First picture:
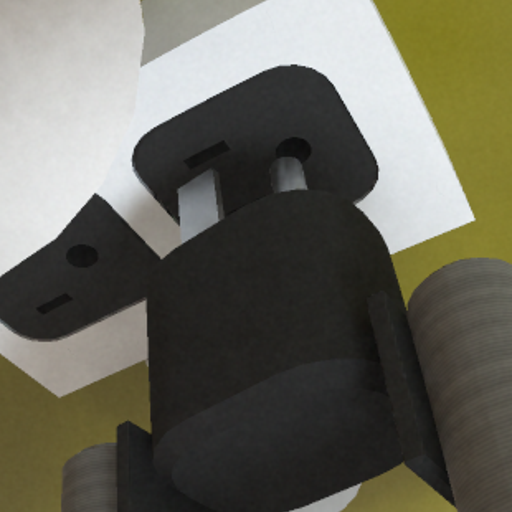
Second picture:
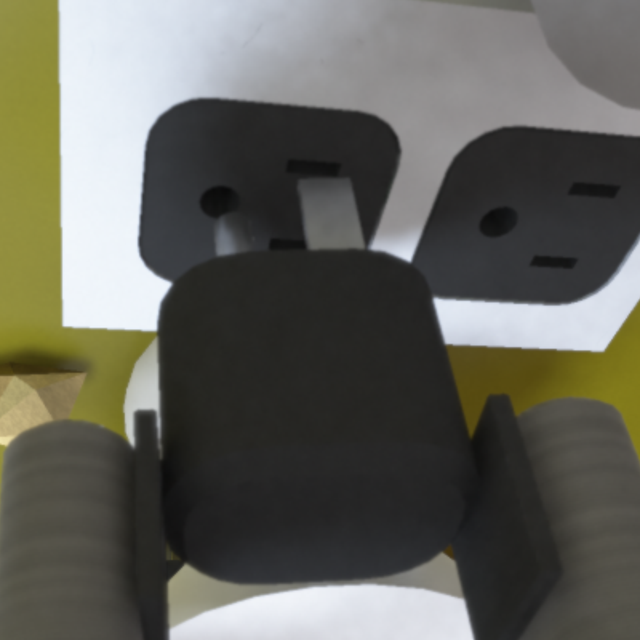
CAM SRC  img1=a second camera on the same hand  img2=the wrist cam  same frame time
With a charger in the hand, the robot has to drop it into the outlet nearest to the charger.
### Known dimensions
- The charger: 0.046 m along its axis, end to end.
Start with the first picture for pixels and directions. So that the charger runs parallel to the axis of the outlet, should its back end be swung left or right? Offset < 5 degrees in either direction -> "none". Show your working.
Leading end at [252, 187]
30 mm back along its center line: [278, 345]
If it were straight, that would be at [276, 345]
The difference has a component of 1.7 px right
At about 8.17 px/mm, that's 1.7 / 8.17 = 0.2 mm
Its back end leans asin(0.2 / 30) = 0° that way
=> none

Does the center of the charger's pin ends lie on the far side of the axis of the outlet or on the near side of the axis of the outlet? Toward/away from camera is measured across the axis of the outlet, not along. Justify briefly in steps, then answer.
The first picture: leading end at [252, 187], outlet at [258, 168]
The second picture: leading end at [278, 223], outlet at [264, 205]
Let g be the gap along the axis, d the offset away from the first picture's camera, and s the offset to the right in the first picture
s ≈ -1.3 mm
In the first picture it looks 2.6 mm out along the axis: 0.63 g + 0.77 d + 0.01 s = 2.6
In the second picture it looks 2.4 mm out along the axis: 0.64 g - 0.61 d - 0.47 s = 2.4
Solving: g = 3.4 mm, d = 0.6 mm
=> far side

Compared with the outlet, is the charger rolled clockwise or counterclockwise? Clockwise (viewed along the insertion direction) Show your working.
Across its leading end, its midline runs from [207, 214] to [298, 159]
Matched to the outlet, that would run from [204, 210] to [302, 163]
So it's rolled about 7° counterclockwise
=> counterclockwise

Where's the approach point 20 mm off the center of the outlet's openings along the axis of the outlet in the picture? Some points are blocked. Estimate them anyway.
[274, 262]

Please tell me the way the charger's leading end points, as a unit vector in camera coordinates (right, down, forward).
[-0.09, -0.82, 0.56]

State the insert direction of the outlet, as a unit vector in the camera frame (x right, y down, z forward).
[-0.08, -0.82, 0.56]

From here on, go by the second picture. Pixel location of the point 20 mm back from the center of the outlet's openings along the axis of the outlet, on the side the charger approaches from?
[280, 317]

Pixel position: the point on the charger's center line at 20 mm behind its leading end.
[295, 338]

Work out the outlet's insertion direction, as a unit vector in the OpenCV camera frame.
[-0.08, -0.82, 0.56]

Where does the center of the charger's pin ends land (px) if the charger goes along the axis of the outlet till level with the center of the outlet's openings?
[275, 205]

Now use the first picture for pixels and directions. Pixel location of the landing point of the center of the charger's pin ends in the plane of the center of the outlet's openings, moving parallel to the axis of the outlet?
[249, 172]
